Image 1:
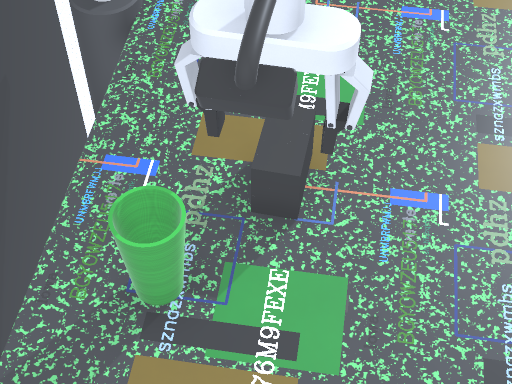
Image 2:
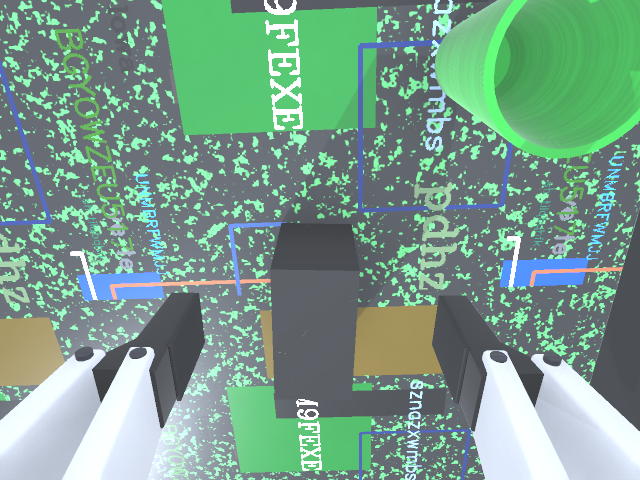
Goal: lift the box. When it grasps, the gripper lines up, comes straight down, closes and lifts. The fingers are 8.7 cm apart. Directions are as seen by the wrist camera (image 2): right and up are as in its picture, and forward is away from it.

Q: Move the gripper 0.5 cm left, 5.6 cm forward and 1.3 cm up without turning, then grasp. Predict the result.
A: The fingers miss it, and close on air.
